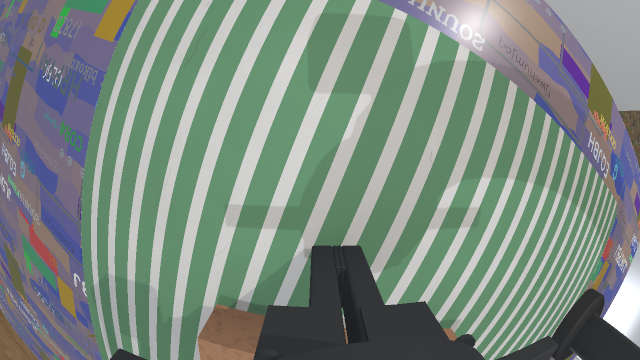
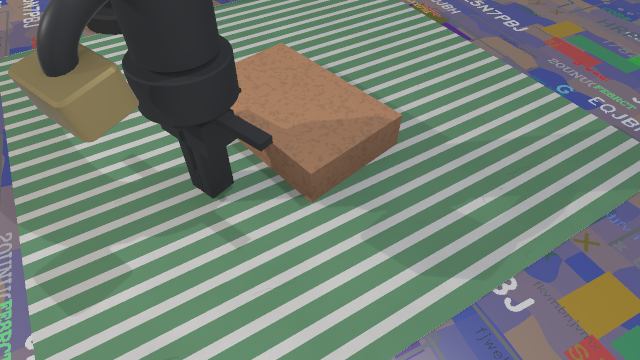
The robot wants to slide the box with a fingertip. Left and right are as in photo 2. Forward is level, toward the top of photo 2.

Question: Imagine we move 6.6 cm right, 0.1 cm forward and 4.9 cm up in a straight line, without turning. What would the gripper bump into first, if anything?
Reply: Nothing
